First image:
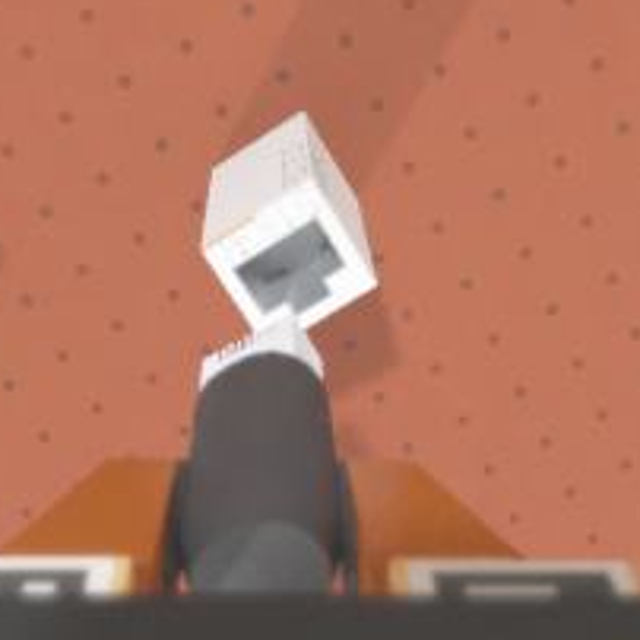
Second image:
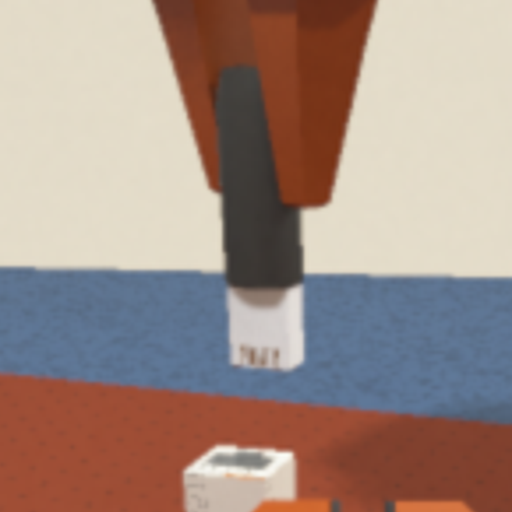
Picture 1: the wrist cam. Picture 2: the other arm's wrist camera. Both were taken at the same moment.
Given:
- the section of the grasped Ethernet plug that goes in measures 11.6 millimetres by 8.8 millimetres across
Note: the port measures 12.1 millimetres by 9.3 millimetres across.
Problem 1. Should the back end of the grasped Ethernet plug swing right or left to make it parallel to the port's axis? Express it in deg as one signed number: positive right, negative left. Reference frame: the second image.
0
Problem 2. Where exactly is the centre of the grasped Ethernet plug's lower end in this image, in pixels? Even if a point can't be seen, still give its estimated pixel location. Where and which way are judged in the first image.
[262, 359]
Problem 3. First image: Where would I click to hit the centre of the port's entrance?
[289, 267]
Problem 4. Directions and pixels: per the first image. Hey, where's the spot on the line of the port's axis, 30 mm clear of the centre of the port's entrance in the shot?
[294, 351]
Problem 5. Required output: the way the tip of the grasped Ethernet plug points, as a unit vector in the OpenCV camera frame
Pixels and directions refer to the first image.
[-0.03, -0.46, 0.89]
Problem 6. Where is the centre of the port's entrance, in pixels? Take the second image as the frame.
[239, 461]
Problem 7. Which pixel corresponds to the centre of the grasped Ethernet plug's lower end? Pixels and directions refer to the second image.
[267, 364]
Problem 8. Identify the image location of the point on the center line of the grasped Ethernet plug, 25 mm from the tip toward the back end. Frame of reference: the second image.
[262, 226]
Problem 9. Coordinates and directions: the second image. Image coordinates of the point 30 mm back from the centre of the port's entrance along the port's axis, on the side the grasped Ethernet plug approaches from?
[231, 304]
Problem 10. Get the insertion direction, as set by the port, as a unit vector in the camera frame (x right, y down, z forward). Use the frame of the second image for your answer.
[0.00, 0.92, 0.40]
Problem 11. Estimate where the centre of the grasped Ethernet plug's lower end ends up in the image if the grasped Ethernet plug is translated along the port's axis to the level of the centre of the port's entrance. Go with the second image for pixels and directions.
[271, 459]
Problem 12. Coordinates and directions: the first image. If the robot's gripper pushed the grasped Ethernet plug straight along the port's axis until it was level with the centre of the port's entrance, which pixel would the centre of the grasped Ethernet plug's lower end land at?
[262, 307]
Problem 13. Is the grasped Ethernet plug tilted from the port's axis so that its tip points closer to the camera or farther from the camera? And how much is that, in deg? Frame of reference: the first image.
0°
